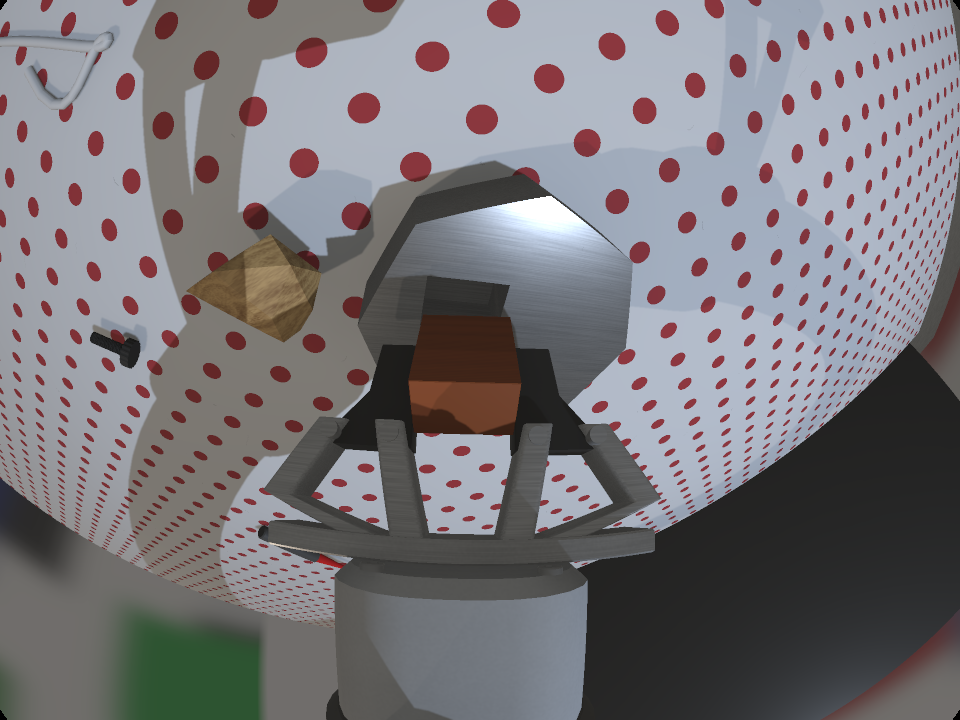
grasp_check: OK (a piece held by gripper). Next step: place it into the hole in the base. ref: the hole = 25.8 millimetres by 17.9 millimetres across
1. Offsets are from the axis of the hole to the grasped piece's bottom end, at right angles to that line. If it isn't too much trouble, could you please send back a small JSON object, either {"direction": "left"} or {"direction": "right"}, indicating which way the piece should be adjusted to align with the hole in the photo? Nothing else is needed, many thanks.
{"direction": "right"}
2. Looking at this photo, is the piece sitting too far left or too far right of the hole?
It's sitting too far left.
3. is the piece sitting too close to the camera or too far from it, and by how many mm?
too far from the camera, 4.1 mm
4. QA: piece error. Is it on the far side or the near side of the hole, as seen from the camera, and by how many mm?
Far side, 4.1 mm
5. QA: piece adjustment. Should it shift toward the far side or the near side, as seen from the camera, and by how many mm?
Near side, 4.1 mm
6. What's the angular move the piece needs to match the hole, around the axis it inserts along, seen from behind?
9 degrees clockwise
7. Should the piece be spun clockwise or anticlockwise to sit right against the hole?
clockwise
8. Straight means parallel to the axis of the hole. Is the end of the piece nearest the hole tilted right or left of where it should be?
right
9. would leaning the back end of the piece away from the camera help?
yes
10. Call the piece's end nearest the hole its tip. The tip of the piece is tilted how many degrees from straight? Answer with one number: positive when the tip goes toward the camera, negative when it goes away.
-6°
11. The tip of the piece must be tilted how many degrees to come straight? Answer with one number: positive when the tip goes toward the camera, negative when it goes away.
+6°
